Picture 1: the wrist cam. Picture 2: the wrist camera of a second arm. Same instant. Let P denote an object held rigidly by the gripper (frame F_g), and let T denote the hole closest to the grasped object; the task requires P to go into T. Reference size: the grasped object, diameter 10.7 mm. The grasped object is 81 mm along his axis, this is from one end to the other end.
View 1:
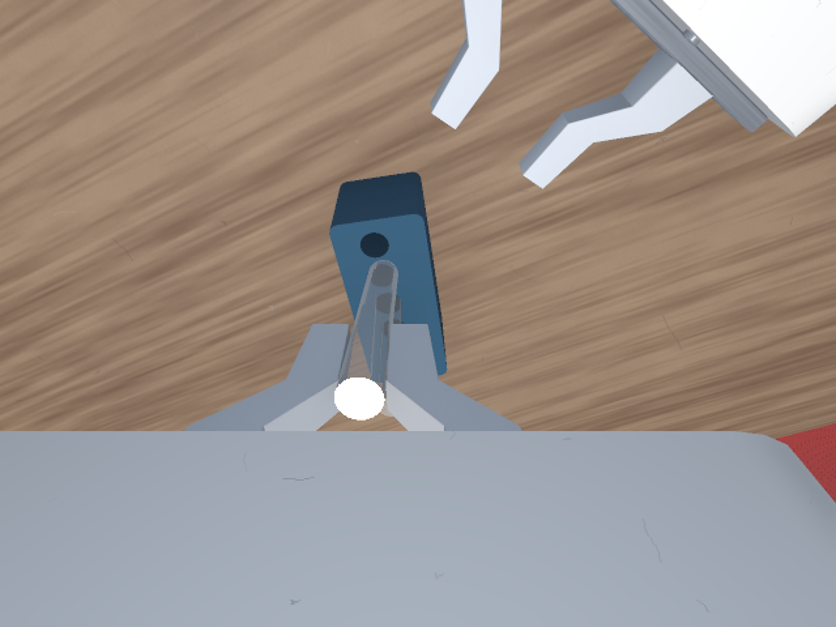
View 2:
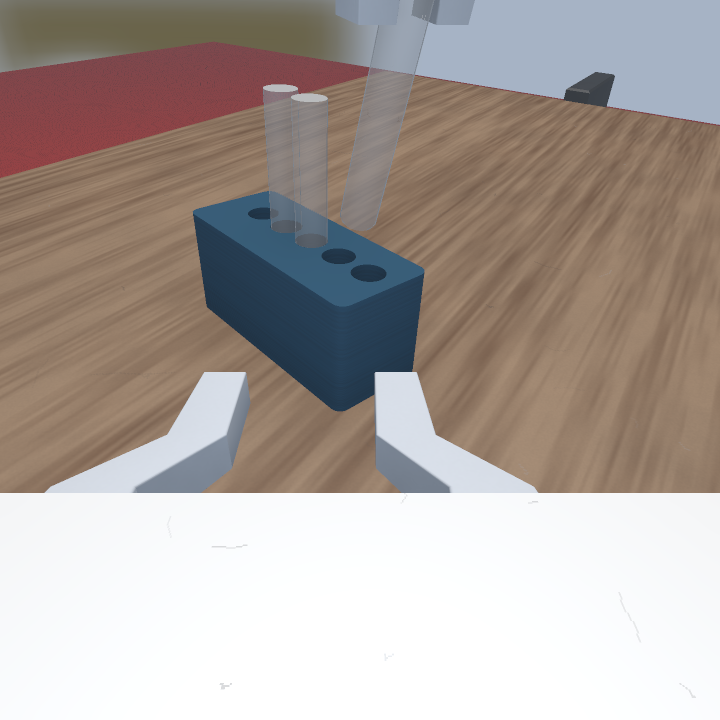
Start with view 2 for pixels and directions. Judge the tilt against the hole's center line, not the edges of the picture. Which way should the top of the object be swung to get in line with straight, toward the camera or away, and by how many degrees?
Away from the camera, 11.3°
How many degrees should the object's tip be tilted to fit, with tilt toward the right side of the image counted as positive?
9.4°
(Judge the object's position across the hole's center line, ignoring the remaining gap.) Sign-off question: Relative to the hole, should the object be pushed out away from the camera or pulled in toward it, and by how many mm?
Out away from the camera, 1 mm
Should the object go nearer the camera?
No
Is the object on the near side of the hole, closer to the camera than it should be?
Yes
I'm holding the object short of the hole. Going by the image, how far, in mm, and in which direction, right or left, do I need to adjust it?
4 mm, right
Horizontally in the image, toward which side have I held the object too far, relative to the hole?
The left.
